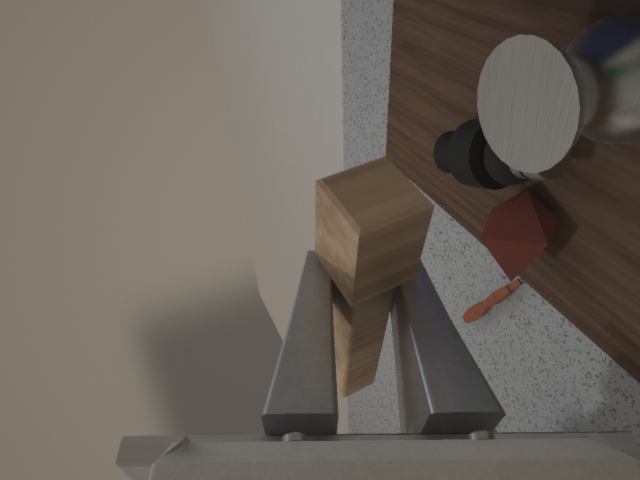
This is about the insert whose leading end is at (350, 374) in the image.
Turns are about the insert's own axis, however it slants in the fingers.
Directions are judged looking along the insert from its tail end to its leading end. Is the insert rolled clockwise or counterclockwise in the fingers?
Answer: Counterclockwise
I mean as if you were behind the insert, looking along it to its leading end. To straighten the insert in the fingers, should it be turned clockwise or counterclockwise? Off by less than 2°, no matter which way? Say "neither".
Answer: Clockwise
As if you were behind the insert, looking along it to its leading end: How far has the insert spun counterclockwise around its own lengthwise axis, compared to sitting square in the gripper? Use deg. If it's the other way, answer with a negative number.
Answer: +27
